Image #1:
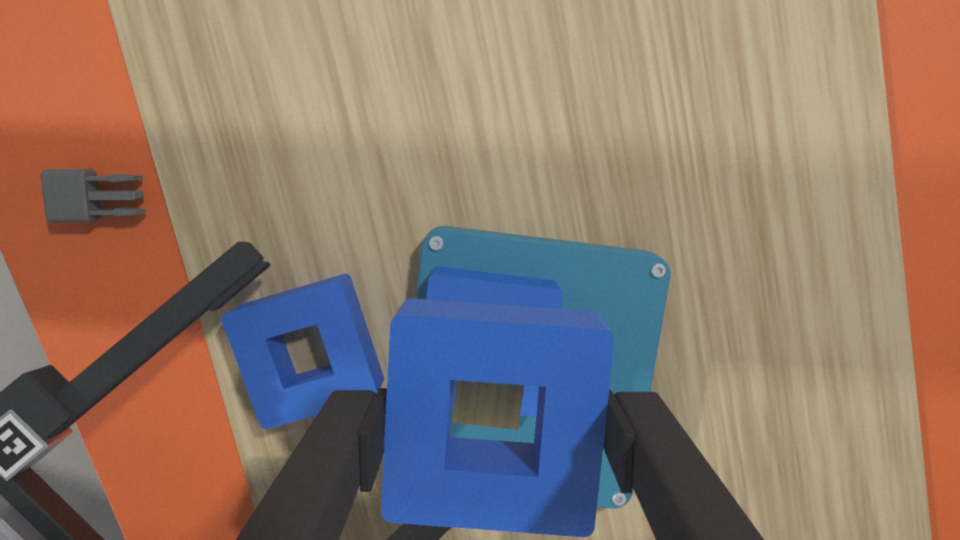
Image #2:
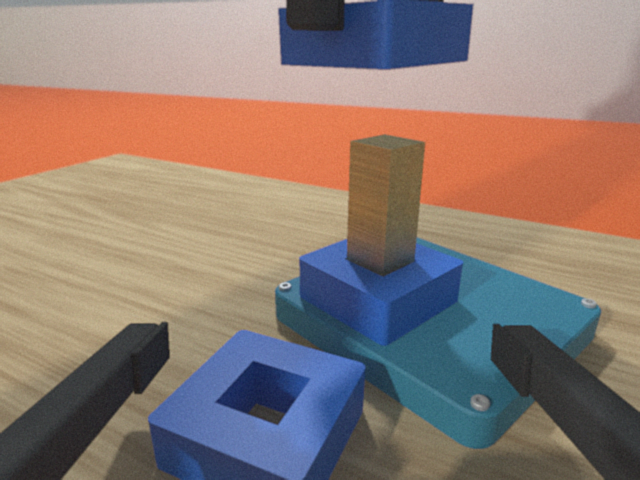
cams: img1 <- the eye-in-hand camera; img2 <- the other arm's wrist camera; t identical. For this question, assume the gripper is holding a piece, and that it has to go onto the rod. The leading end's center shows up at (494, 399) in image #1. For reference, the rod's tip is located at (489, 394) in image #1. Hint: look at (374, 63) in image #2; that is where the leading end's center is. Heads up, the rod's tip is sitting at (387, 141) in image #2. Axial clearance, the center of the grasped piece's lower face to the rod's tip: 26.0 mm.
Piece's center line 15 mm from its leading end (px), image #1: (494, 423)
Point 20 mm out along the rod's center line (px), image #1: (489, 422)
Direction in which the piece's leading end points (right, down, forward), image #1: [0.03, -0.16, 0.99]
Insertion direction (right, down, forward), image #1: [0.01, -0.17, 0.99]
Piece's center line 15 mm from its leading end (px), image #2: (375, 15)
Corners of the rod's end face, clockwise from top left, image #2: (349, 140), (384, 134), (425, 141), (391, 149)
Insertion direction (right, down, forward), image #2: [0.00, 0.92, 0.40]
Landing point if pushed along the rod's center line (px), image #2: (370, 137)
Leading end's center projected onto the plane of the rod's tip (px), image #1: (493, 366)
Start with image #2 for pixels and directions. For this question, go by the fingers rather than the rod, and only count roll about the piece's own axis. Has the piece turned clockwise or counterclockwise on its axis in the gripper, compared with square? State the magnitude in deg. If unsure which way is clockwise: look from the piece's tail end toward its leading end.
Clockwise, 4°
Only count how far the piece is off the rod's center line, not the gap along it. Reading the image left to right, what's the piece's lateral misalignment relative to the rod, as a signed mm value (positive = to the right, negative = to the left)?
-6.2 mm
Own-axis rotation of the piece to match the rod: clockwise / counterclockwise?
Clockwise
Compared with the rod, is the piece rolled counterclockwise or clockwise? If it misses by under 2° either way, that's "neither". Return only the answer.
Counterclockwise
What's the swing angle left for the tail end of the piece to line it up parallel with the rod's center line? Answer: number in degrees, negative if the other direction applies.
-1
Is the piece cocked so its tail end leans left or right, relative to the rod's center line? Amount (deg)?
Left, 1°
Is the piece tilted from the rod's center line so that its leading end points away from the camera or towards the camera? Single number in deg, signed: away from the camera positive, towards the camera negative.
0
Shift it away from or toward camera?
Toward
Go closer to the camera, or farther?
Closer.
